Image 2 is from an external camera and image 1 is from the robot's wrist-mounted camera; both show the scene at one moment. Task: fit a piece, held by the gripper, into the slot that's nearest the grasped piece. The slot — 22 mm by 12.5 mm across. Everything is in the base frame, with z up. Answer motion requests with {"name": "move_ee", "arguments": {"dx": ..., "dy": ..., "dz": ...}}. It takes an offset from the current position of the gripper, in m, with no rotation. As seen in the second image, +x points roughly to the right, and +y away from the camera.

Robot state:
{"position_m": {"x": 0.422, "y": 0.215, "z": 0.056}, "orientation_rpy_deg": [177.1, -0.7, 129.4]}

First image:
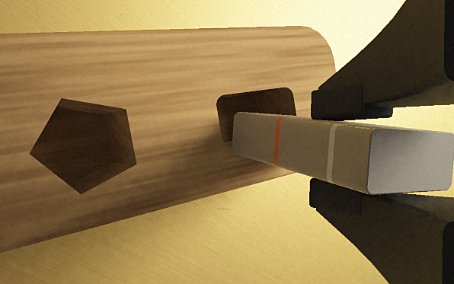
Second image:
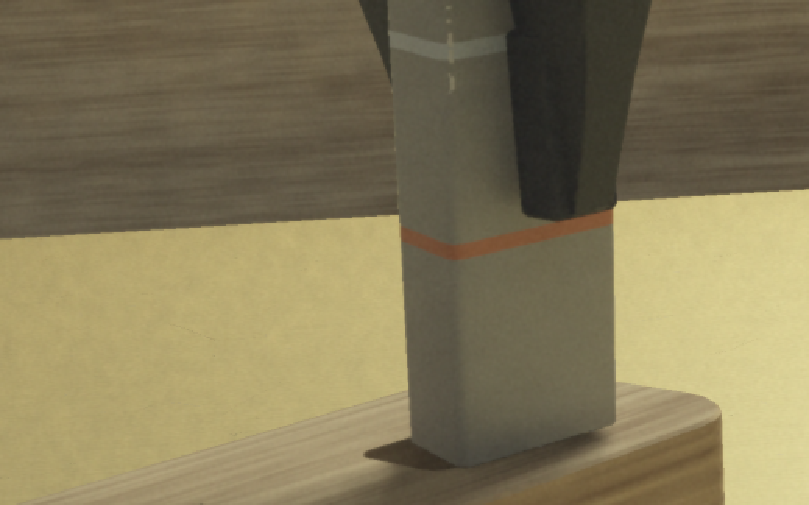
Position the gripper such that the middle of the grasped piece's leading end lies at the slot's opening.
{"name": "move_ee", "arguments": {"dx": -0.005, "dy": 0.002, "dz": -0.001}}
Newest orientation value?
[177.1, -0.7, 129.4]
